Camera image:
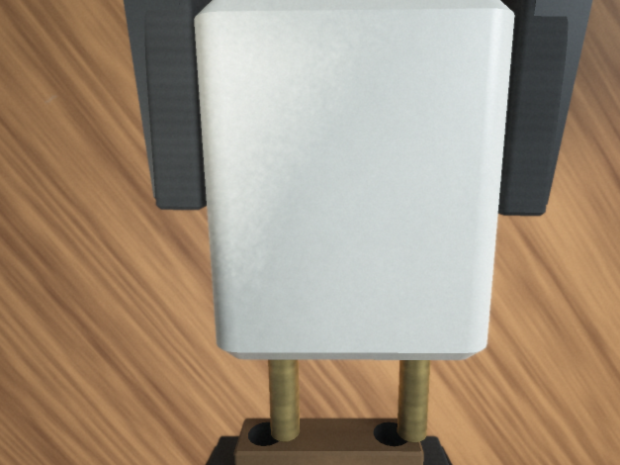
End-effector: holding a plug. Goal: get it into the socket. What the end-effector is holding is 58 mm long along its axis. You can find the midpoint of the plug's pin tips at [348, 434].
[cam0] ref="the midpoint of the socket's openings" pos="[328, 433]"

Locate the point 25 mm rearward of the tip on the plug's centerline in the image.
[349, 275]

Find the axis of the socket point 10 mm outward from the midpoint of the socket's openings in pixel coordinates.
[328, 373]

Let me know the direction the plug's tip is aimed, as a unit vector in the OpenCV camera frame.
[0.01, 0.98, 0.22]

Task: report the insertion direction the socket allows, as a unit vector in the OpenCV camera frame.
[0.00, 0.98, 0.22]

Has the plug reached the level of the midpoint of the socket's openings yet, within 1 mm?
Yes

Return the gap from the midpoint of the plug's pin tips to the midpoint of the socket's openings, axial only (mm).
0.2 mm

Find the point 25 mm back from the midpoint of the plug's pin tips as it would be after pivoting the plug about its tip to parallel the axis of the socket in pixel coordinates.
[350, 275]

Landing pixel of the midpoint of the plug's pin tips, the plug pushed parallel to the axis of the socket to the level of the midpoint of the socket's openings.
[348, 435]

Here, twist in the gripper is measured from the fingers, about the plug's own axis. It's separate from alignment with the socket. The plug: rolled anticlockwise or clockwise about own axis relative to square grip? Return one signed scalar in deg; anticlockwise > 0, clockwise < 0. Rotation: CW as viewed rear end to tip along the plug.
-1

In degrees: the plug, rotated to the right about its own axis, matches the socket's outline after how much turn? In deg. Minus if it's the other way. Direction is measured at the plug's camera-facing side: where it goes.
+1

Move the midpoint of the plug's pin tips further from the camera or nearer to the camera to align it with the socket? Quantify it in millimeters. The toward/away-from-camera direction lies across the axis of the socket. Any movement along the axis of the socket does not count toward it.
Further, 0.4 mm
